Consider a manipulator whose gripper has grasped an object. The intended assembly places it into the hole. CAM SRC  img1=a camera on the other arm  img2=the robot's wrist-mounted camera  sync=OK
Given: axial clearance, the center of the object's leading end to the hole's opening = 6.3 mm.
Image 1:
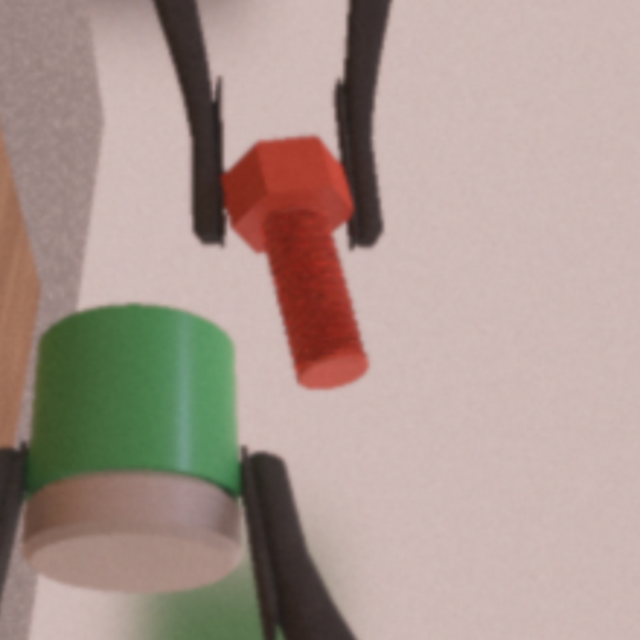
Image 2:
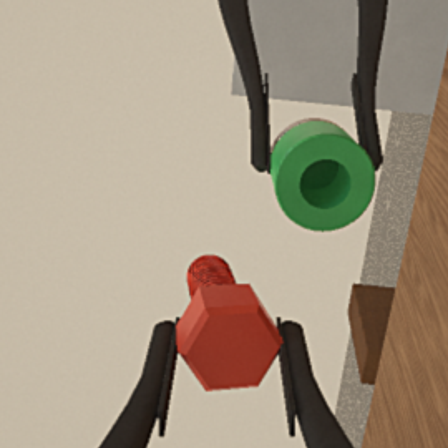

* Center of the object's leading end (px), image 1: (333, 375)
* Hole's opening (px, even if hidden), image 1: (136, 350)
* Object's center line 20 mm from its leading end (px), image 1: (299, 245)
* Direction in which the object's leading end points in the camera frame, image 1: [0.14, 0.83, -0.53]
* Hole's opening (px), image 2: (325, 184)
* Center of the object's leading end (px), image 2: (208, 274)
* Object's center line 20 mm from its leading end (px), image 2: (221, 315)
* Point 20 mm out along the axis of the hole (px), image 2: (340, 211)
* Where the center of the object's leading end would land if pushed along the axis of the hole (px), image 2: (209, 263)
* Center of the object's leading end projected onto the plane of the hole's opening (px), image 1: (337, 420)
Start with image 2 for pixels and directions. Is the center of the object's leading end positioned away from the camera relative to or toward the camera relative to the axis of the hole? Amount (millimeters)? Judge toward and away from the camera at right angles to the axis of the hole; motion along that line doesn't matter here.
Away, 14.0 mm
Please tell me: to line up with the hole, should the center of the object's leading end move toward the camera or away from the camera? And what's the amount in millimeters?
Toward, 14.0 mm
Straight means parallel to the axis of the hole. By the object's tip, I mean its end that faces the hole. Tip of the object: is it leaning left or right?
Left.
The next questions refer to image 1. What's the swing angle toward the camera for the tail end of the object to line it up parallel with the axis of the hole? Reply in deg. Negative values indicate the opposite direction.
-1
